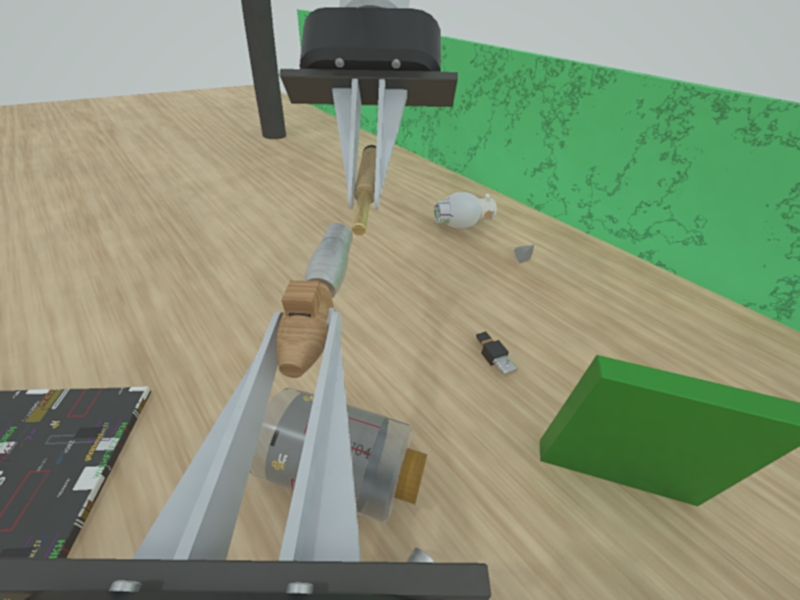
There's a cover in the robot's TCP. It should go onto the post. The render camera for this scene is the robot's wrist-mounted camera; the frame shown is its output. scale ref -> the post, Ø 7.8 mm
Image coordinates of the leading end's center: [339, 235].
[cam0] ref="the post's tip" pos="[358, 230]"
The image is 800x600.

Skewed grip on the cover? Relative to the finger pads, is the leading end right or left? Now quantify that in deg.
right, 3°
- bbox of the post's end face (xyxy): [352, 224, 364, 235]
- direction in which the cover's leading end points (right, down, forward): [0.07, -0.67, 0.74]
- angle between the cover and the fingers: 5°
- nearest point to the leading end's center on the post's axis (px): [357, 235]
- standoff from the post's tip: 5.4 mm
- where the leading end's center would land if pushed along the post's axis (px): [340, 229]

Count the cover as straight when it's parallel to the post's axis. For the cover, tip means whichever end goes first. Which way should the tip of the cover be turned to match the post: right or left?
Left

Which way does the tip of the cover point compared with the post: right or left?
Right
